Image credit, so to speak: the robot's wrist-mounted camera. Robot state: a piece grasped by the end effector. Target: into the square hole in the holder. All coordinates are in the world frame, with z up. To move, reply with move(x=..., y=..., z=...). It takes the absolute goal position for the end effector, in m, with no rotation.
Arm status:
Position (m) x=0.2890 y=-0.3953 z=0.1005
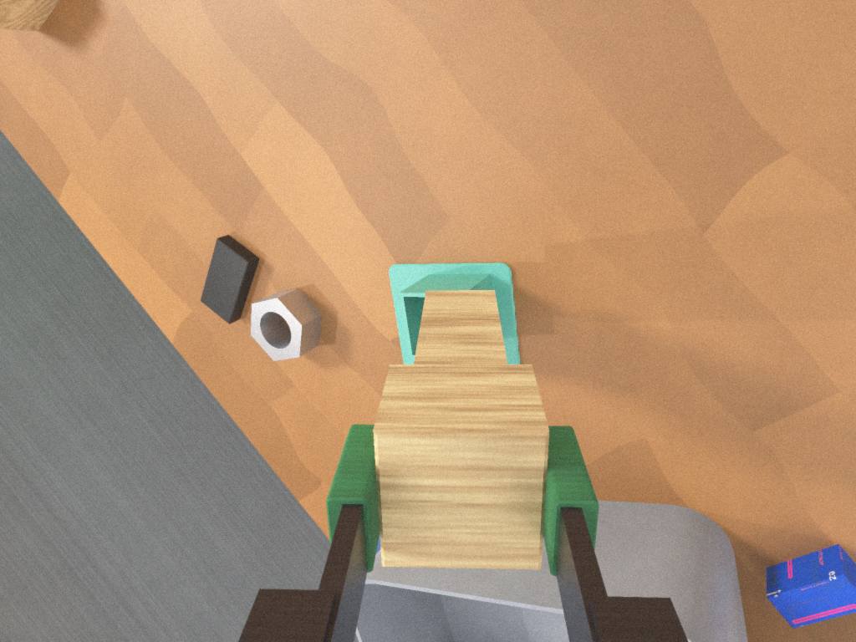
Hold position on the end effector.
move(x=0.2890, y=-0.3953, z=0.1005)
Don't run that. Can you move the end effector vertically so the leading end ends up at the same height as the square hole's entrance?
move(x=0.2890, y=-0.3953, z=0.0937)
